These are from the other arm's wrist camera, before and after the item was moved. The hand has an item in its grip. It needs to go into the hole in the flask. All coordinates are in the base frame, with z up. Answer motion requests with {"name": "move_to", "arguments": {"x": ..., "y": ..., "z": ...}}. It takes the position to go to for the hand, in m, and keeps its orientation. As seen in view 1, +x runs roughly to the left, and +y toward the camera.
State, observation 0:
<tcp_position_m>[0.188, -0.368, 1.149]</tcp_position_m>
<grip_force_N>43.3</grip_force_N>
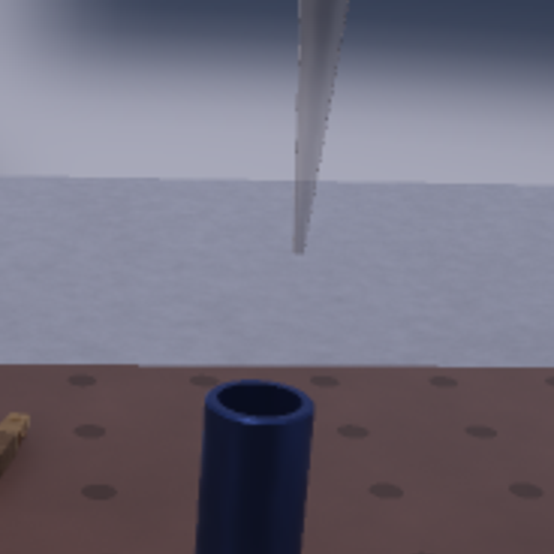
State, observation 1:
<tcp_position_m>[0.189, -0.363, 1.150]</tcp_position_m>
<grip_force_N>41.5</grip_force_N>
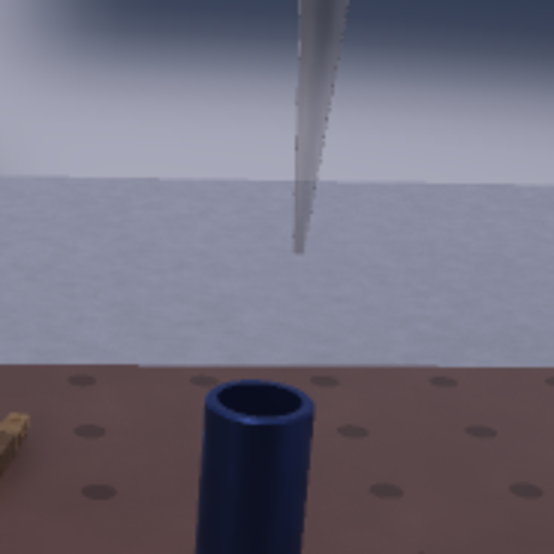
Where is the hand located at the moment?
[0.189, -0.363, 1.150]
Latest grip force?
41.5 N
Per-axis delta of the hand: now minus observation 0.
[0.001, 0.005, 0.001]
